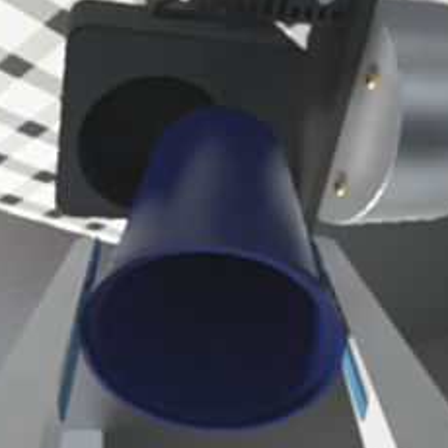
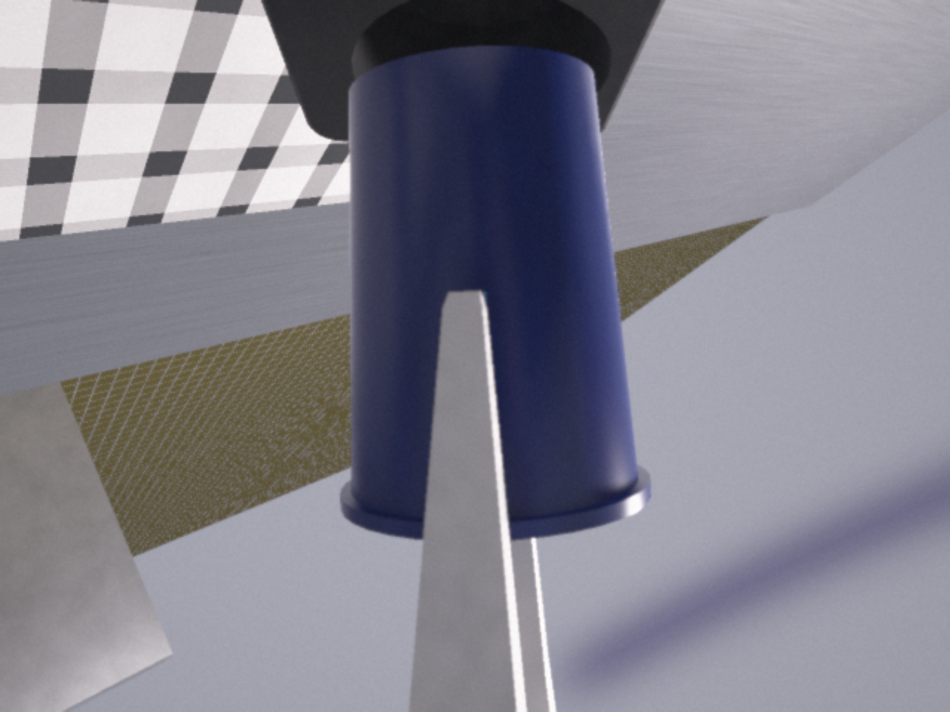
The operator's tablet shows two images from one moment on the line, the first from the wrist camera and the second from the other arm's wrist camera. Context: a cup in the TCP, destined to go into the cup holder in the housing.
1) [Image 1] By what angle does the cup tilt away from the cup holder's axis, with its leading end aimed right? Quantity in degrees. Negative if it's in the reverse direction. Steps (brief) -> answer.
Leading end at (218, 165)
50 mm back along its center line: (210, 332)
If it were straight, that would be at (284, 322)
The difference has a component of 73.7 px left
At about 6.27 px/mm, that's 73.7 / 6.27 = 11.8 mm
Its rear end leans asin(11.8 / 50) = 14° that way, so its leading end points right
Answer: 14
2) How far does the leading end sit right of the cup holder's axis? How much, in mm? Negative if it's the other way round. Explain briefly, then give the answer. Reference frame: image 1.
Leading end at (218, 165), cup holder at (154, 147)
Gap along the axis ≈ 11.0 mm
Pushed straight in, it lands at (209, 143)
Its miss has a component of 53.1 px right
Scale that way ≈ 3.92 px/mm
Offset = 53.1 / 3.92 = 13.5 mm
Answer: 13.5
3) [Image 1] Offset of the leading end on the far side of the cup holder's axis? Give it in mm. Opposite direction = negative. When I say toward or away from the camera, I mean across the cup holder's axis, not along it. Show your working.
Image 1: leading end at (218, 165), cup holder at (154, 147)
Image 2: leading end at (471, 91), cup holder at (481, 73)
Let g be the gap along the axis, d the offset away from image 1's camera, and s the offset to the right in image 1
s ≈ 13.5 mm
In image 1 it looks 7.6 mm out along the axis: 0.48 g + 0.87 d - 0.09 s = 7.6
In image 2 it looks 2.2 mm out along the axis: 0.85 g - 0.19 d - 0.48 s = 2.2
Solving: g = 11.1 mm, d = 4.0 mm
Answer: 4.0
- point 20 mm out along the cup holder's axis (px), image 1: (164, 190)
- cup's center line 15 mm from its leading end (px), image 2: (477, 207)
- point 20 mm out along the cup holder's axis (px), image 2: (481, 197)
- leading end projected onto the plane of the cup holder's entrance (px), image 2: (471, 14)
